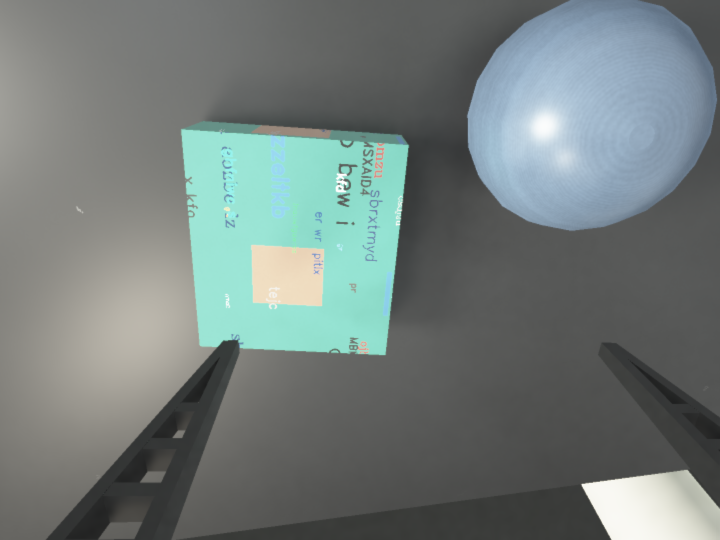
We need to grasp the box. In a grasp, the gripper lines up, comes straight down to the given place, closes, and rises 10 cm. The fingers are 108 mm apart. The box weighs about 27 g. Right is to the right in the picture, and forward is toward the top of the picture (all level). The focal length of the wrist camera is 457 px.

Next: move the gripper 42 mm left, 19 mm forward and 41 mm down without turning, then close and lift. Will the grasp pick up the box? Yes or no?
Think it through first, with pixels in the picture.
Open fingertips: (141, 237) and (441, 241)
Their height above the table: 6 mm
Way in: clear.
The fingers overlap it by 16 mm from their tips.
Width at the pads: 66 mm
Once gripped, the pads press on it head-on.
Weight: about 27 g
Center of mass: (298, 243), 1 mm horizontally from the middle of where it's gripped
The pads can hold that.
Answer: Yes

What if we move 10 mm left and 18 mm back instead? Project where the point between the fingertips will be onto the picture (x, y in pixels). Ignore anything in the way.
(385, 396)

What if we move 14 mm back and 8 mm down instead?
(415, 369)

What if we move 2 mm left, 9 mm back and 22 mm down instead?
(406, 333)
